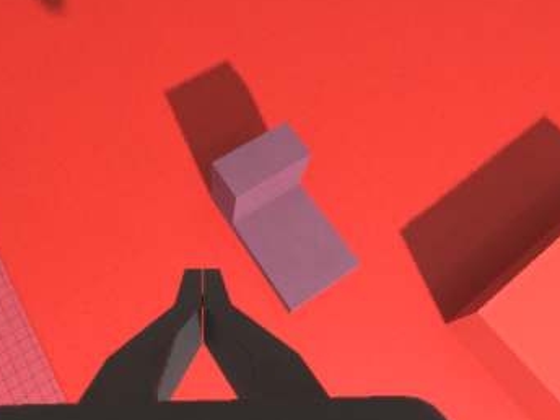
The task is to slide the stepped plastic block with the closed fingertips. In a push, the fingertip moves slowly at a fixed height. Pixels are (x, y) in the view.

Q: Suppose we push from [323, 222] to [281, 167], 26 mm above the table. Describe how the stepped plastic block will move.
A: It slides, and turns counterclockwise by about 20° (seen from above).

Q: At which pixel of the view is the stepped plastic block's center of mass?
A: [270, 200]
